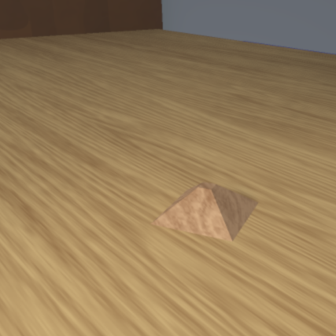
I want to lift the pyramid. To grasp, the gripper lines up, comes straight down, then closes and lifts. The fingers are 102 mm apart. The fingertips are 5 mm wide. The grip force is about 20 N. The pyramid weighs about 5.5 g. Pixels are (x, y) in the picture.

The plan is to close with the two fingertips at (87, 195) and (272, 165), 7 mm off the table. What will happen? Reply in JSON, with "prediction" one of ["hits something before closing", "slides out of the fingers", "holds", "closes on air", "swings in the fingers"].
{"prediction": "closes on air"}
